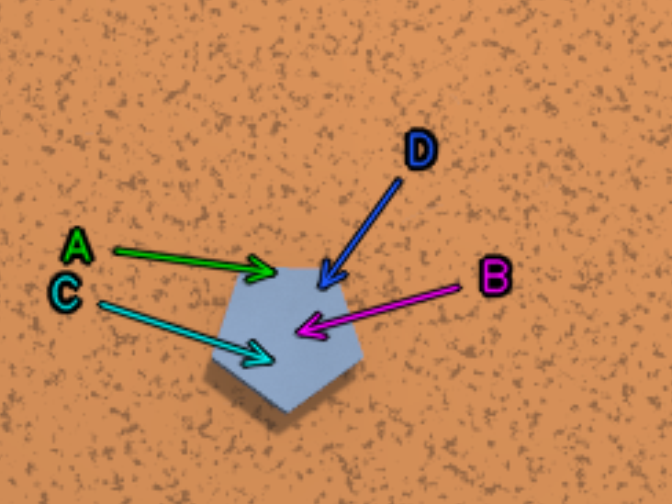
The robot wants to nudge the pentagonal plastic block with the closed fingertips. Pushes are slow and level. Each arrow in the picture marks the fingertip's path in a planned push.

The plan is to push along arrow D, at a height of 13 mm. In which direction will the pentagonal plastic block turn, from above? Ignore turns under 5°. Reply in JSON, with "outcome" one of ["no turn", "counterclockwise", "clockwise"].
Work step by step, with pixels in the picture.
The push goes from (398, 181) to (322, 285).
In the picture, it goes mostly down.
The center of mass is at (286, 334).
The push's line passes through the center of mass.
Pushing down, through the center of mass, slides it with almost no turn.
Answer: {"outcome": "no turn"}
